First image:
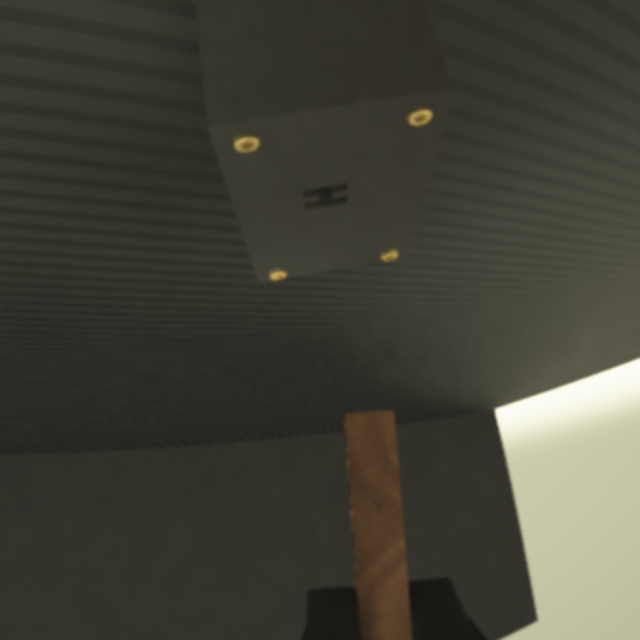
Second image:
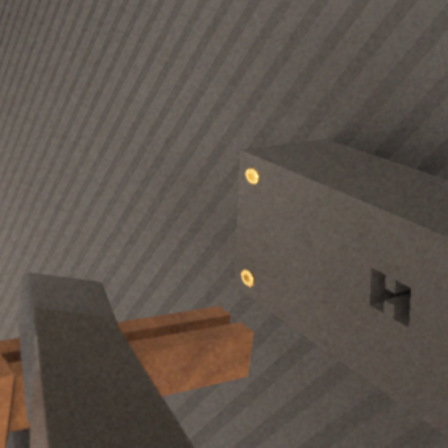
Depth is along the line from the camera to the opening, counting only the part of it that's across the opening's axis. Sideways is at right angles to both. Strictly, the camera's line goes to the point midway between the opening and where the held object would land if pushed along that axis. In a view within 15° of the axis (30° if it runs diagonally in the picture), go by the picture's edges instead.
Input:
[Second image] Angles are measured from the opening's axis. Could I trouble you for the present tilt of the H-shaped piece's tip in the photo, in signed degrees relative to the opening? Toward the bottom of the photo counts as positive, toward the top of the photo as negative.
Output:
+3°
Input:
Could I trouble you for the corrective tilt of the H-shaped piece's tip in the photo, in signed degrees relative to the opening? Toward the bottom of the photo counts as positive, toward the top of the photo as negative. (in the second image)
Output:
-3°
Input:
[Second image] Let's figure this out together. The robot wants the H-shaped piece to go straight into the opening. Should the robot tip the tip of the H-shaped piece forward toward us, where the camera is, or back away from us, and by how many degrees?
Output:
Forward toward us, 7 degrees.
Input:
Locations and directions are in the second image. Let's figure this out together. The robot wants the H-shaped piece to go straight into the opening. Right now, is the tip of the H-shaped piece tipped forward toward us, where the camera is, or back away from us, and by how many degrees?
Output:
Back away from us, 7 degrees.
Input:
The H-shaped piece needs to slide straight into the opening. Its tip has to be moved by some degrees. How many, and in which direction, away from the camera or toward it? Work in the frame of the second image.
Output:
7 degrees, toward the camera.
